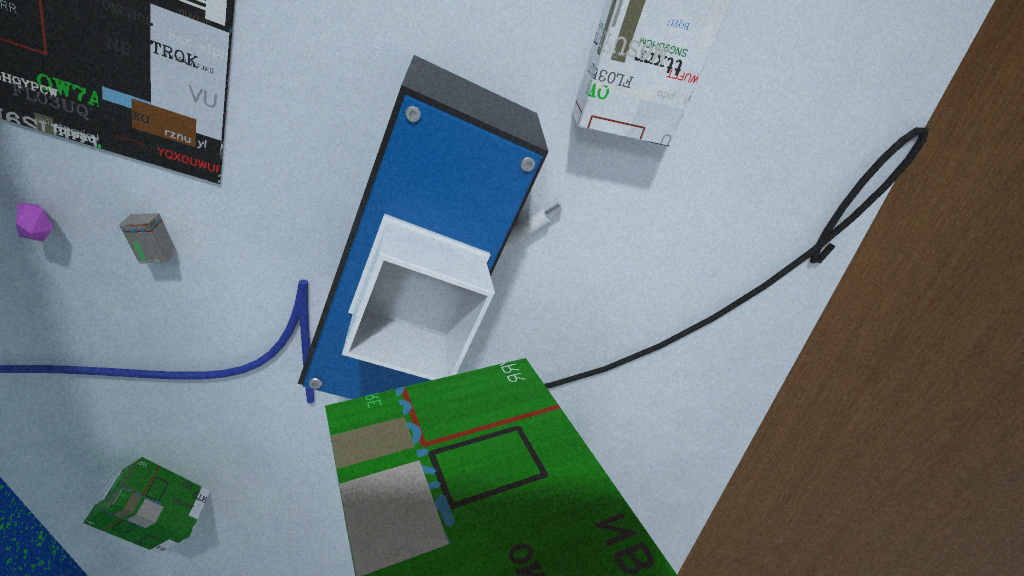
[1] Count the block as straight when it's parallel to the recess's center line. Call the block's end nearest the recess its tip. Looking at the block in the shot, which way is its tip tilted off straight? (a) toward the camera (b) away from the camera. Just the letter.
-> a
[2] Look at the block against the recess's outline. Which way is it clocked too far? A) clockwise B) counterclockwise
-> B
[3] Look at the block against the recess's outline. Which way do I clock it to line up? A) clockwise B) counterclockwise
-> A
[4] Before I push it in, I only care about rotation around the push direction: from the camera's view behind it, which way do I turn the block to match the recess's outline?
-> Clockwise
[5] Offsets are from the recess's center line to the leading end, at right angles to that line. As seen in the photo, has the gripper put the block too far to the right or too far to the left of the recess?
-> It has put it too far to the right.
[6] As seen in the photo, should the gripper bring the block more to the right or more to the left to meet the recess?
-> It should bring it more to the left.
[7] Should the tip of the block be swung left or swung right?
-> It should be swung right.
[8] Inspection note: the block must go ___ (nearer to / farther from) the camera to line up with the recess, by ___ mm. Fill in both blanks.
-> Farther from, 18.9 mm
